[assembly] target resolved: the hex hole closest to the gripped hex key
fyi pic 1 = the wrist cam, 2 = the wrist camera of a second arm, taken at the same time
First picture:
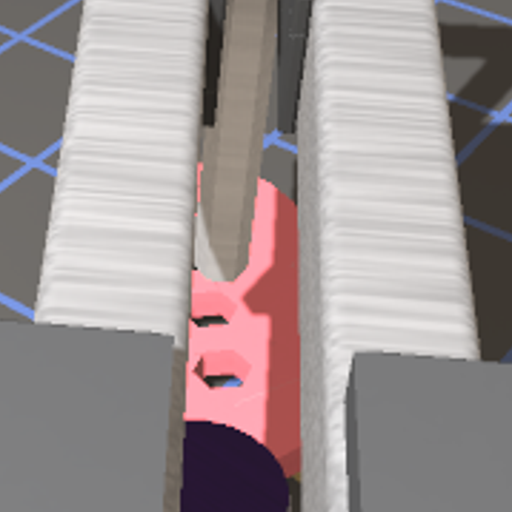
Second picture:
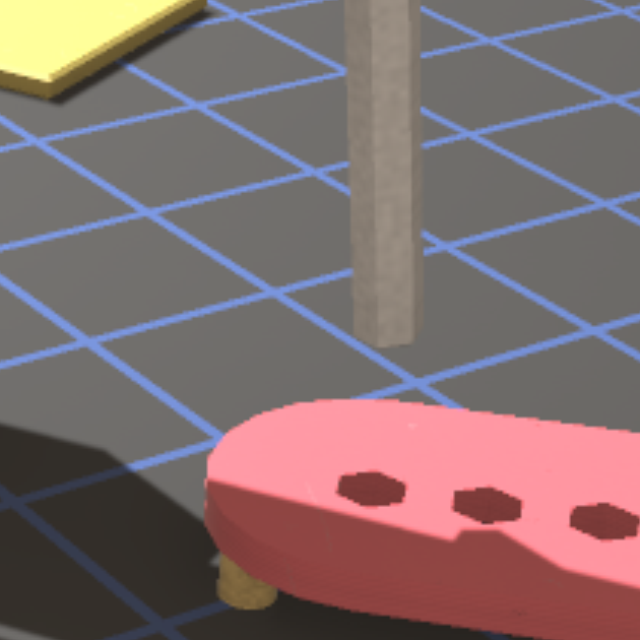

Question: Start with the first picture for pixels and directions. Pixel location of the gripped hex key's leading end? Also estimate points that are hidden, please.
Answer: x=220, y=266
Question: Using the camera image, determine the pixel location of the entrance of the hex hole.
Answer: x=222, y=368
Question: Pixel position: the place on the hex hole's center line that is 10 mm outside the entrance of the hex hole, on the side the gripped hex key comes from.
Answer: x=221, y=299
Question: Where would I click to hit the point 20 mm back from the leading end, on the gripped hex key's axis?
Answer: x=235, y=122
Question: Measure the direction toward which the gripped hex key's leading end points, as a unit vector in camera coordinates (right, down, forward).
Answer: [-0.04, 0.80, 0.60]
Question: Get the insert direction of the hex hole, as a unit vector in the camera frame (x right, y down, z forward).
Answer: [0.04, 0.86, 0.52]
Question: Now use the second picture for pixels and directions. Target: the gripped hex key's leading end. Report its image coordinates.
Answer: x=388, y=334
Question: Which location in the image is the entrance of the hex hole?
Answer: x=371, y=489
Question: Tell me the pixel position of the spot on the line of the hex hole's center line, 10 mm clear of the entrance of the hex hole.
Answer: x=383, y=384
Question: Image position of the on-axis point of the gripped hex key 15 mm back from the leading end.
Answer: x=385, y=168
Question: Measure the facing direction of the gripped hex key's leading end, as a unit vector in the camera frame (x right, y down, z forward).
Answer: [0.11, 0.82, 0.56]
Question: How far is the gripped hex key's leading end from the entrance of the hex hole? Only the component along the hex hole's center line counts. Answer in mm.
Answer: 15 mm
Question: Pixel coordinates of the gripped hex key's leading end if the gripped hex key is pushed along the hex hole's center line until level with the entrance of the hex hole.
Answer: x=371, y=488
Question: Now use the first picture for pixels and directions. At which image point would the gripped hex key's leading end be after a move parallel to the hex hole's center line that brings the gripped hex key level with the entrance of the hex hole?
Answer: x=221, y=369
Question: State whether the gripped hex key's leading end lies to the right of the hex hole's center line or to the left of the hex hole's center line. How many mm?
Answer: 0 mm
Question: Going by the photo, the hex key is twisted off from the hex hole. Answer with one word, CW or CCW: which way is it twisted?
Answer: CW
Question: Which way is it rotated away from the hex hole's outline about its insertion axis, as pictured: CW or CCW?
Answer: CW
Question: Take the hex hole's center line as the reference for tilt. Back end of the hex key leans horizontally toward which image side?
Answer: Right
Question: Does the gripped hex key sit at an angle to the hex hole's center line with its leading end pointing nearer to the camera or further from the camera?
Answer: further
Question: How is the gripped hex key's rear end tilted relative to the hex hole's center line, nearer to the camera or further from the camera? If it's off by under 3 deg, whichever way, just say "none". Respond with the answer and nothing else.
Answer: nearer
